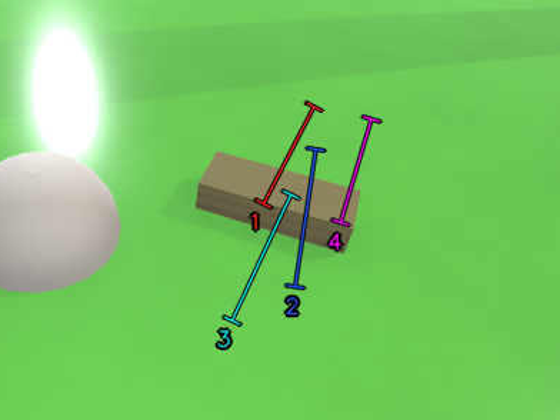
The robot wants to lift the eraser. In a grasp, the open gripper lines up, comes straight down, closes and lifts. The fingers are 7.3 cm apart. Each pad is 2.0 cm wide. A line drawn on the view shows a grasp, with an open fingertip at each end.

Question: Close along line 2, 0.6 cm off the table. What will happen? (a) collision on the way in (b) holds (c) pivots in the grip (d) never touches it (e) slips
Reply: b
